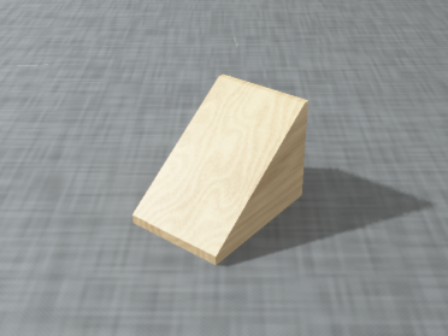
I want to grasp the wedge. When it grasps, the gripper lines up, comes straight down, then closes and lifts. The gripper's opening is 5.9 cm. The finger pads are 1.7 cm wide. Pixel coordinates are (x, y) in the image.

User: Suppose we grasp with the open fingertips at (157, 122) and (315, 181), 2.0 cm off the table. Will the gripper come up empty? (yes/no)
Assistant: no
